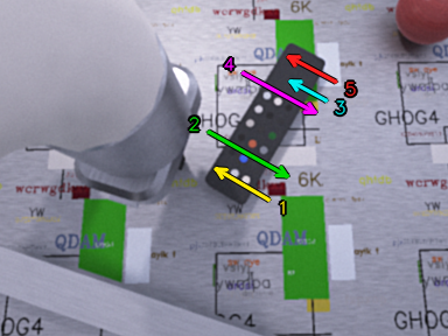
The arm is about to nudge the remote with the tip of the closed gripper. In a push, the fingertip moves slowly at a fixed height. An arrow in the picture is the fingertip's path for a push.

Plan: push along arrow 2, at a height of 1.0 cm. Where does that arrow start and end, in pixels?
From (208, 132) to (286, 175)

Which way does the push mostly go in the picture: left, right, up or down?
right

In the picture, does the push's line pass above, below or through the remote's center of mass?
Below it

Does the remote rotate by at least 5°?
Yes
